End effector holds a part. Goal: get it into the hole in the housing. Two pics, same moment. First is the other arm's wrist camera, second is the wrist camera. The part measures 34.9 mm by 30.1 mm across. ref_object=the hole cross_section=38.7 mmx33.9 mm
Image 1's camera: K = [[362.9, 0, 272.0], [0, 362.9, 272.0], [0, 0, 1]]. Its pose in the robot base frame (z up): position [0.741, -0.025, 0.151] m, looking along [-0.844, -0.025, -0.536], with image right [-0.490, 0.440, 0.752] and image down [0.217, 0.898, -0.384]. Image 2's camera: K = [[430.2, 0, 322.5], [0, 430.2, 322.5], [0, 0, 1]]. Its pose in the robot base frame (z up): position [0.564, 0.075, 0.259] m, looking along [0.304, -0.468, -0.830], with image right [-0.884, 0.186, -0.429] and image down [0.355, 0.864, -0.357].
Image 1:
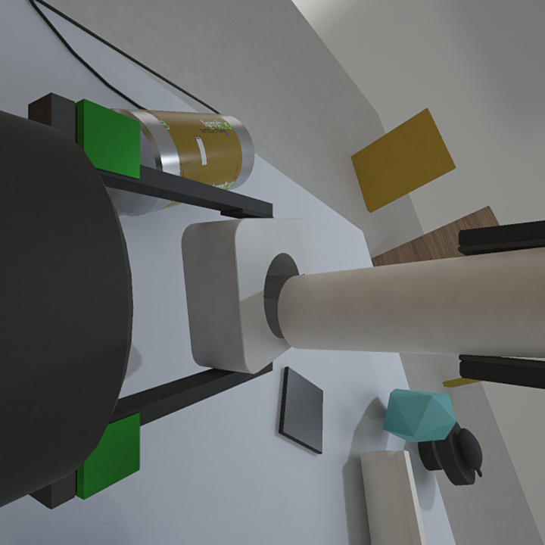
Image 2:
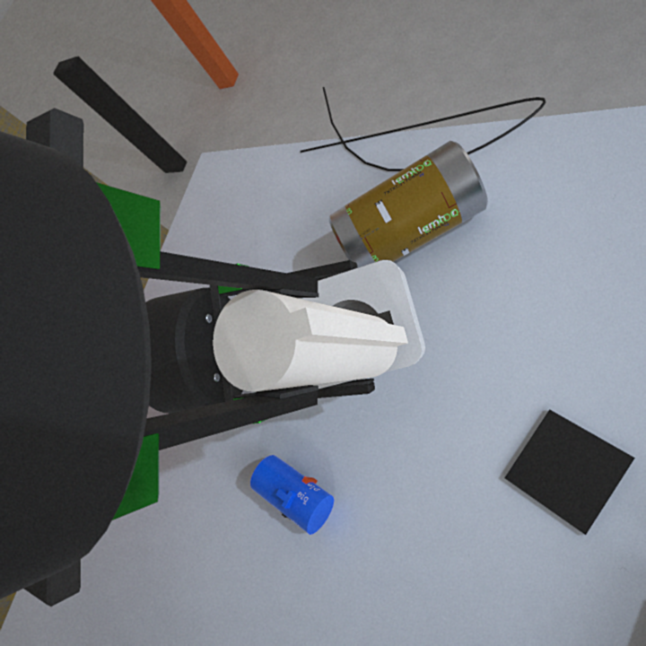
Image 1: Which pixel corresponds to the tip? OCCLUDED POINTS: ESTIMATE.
(300, 311)
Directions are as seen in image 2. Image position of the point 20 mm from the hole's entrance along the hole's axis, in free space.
(340, 334)
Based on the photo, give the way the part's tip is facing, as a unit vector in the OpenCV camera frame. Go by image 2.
[0.46, 0.07, 0.88]
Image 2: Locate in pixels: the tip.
(367, 346)
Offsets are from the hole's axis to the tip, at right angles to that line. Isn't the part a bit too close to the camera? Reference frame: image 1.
No
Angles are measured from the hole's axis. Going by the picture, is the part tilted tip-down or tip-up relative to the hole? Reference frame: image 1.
tip-down
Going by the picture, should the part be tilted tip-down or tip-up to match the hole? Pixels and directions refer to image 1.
tip-up
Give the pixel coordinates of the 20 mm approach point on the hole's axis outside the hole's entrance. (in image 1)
(332, 296)
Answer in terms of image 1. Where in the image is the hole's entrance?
(284, 295)
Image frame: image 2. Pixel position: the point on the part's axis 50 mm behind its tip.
(318, 343)
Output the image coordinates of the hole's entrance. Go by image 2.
(350, 333)
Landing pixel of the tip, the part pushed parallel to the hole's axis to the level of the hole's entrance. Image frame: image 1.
(293, 311)
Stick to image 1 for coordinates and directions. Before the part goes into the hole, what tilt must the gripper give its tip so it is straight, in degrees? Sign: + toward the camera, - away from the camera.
+10.6°
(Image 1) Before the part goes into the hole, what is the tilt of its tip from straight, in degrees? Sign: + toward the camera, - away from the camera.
-10.6°
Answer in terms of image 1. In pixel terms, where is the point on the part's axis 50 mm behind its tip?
(426, 306)
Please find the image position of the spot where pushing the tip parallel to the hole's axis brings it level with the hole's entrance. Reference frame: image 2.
(368, 346)
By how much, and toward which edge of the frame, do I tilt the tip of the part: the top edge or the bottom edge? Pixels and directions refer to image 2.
3.7° toward the top edge
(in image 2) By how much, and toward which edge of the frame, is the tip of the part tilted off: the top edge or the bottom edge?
3.7° toward the bottom edge
